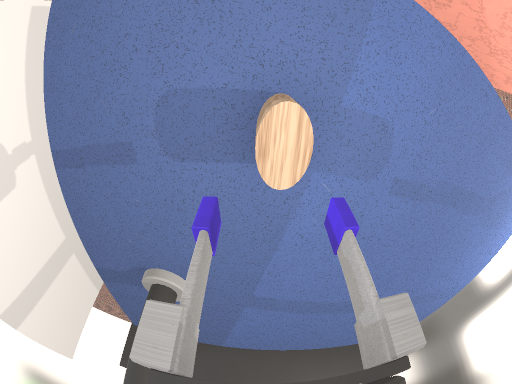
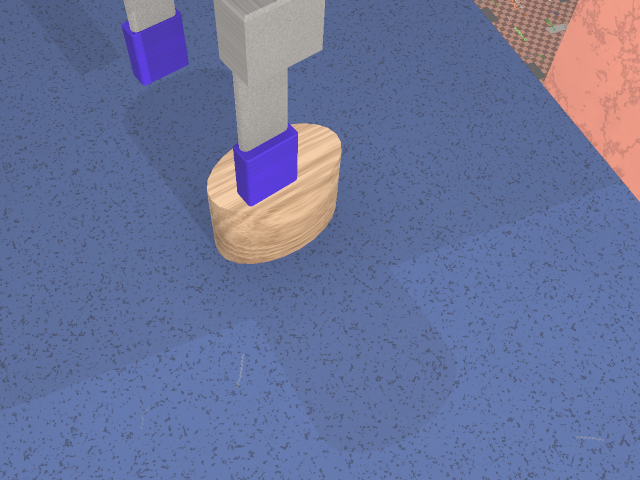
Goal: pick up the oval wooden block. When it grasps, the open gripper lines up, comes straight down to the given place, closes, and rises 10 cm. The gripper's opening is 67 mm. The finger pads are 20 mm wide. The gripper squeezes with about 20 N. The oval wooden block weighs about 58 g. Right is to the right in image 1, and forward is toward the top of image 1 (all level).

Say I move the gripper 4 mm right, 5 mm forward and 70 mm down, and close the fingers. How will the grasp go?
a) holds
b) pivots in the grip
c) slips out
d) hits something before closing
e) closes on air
a
